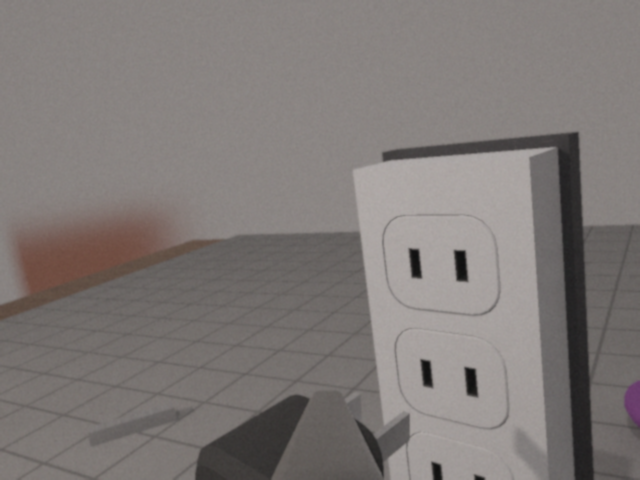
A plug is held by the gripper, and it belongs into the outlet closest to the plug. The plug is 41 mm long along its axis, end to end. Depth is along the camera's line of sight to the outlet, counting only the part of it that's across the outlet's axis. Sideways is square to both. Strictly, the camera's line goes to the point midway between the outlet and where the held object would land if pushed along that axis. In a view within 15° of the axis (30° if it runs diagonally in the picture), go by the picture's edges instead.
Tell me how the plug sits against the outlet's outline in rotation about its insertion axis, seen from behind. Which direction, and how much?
Clockwise, 6 degrees
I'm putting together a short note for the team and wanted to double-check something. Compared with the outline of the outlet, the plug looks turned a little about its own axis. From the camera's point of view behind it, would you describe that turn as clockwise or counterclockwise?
Clockwise
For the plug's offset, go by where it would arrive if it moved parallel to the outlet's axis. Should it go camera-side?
No.
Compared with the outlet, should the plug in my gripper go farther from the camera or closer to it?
It should go farther from the camera.
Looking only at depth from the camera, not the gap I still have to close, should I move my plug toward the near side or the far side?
Toward the far side.
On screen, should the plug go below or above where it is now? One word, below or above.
below
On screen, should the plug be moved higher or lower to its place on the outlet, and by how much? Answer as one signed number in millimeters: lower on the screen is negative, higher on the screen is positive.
-3.3 mm
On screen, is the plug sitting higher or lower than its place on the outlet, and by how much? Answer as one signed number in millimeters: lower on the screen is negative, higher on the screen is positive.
+3.3 mm
